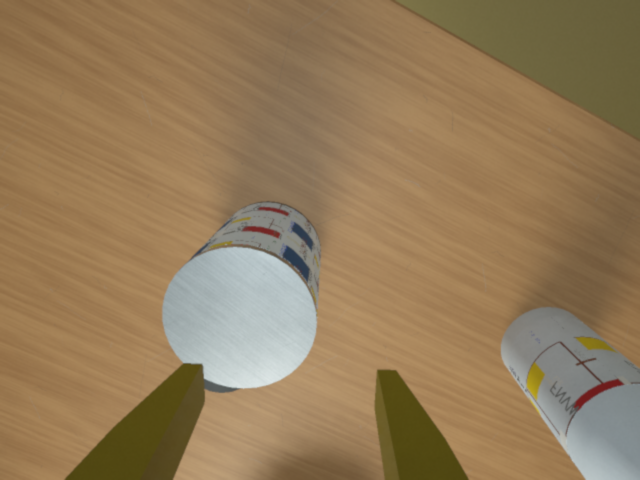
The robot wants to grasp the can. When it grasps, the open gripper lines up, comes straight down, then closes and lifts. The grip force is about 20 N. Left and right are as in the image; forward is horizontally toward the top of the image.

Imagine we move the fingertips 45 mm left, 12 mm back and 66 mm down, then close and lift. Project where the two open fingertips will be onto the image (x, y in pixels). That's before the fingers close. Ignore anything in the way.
(149, 320) and (264, 324)

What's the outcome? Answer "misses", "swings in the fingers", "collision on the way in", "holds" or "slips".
misses

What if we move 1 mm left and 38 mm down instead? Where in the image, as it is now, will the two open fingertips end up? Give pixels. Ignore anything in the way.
(227, 326) and (362, 330)

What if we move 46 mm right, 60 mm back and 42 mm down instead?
(342, 444) and (463, 448)

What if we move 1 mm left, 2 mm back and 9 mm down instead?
(210, 372) and (370, 378)

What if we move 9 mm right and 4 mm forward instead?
(233, 370) and (406, 376)
